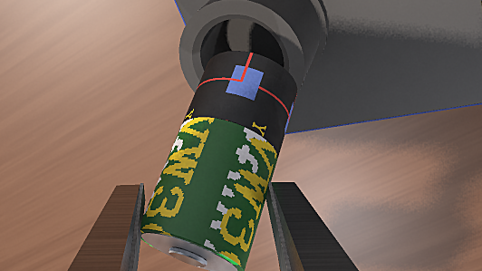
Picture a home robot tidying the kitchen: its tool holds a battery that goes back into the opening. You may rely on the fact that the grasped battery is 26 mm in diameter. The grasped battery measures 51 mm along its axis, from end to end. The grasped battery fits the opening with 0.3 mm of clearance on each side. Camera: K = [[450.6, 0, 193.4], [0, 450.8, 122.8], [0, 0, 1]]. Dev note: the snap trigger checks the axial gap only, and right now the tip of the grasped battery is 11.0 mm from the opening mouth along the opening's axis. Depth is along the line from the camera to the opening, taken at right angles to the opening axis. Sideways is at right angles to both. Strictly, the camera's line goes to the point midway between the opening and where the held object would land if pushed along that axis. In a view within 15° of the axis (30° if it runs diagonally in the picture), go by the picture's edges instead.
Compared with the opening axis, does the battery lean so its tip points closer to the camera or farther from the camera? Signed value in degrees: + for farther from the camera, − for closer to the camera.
-23.6
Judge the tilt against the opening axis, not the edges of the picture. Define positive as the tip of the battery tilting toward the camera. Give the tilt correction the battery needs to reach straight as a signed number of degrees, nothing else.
-23.6
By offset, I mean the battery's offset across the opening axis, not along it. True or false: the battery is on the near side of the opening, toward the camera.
True
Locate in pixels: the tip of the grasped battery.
[251, 80]
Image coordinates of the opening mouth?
[238, 63]
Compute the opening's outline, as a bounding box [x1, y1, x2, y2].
[197, 21, 282, 101]
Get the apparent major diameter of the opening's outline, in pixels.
88
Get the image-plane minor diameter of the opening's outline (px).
76
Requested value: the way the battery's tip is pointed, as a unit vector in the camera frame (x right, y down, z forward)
[0.34, -0.83, 0.44]
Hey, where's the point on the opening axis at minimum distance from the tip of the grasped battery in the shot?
[226, 79]
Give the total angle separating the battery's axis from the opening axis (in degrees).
26.2
